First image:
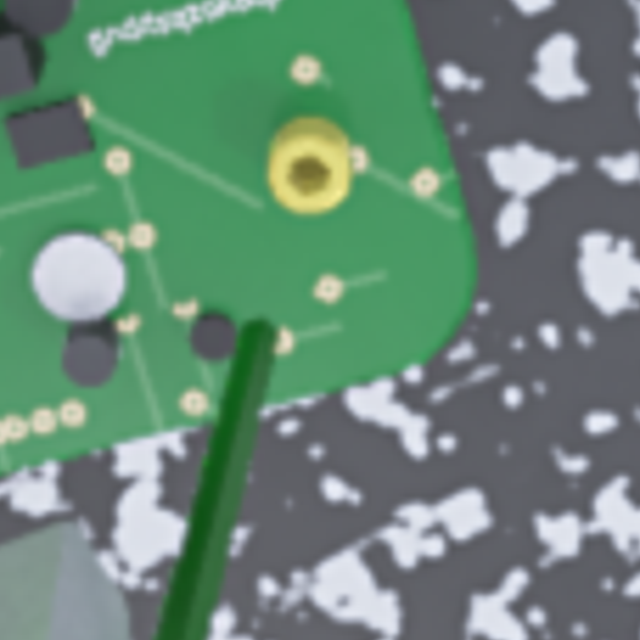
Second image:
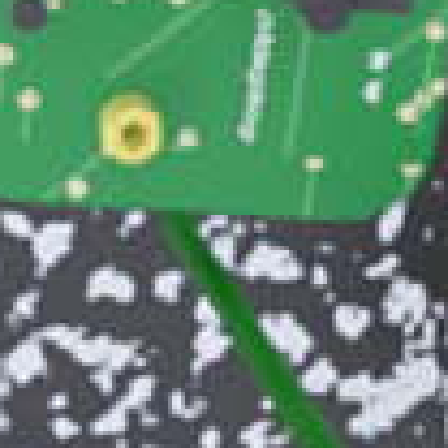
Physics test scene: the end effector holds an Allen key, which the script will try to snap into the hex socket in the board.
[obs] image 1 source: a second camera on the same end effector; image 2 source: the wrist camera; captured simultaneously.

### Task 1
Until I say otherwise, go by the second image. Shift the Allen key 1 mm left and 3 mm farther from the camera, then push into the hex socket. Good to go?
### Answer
No. Tilt the Allen key's rear end 6° left and 3° closer to the camera, pivoting on its tip. Turn it 6° counterclockwise, as seen from its rear end. Then make that move, and push it straight in.
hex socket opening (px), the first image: [309, 175]
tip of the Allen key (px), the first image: [259, 336]
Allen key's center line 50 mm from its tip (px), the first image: [186, 617]
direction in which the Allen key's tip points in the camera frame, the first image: [0.09, -0.11, 0.99]
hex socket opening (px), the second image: [134, 136]
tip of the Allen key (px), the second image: [175, 221]
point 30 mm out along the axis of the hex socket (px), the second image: [173, 250]
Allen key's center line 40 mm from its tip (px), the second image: [305, 423]
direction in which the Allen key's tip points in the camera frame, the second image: [-0.35, -0.26, 0.90]
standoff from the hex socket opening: 30 mm
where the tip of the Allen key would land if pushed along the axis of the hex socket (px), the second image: [135, 110]
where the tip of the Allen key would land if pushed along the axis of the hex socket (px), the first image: [272, 187]
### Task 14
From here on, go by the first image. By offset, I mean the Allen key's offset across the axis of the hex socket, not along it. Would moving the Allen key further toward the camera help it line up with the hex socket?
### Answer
Yes
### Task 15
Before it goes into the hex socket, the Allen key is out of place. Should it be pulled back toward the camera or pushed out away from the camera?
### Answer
Pulled back
